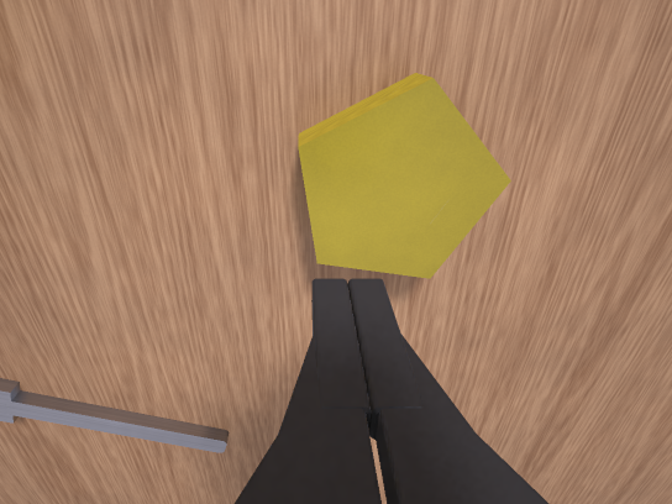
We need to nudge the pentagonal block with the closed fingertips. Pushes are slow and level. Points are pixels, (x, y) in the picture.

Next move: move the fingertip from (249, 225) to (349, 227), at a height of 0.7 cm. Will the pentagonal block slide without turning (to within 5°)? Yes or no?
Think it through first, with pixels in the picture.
In the picture, it goes mostly right.
The center of mass is at (390, 187).
The push's line passes below the center of mass.
Pushing right, below the center of mass, turns it counterclockwise.
Answer: No
